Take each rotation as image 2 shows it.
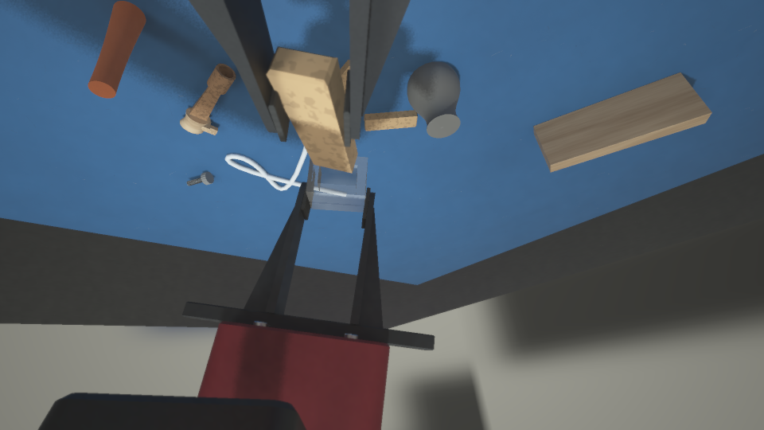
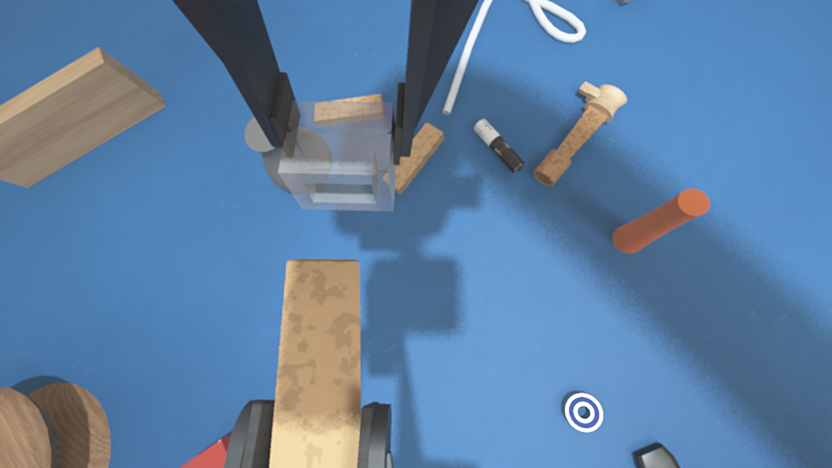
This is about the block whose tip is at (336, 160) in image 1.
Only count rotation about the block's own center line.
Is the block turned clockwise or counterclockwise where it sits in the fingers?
clockwise
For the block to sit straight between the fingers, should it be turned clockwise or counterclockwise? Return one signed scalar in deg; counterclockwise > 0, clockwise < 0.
12
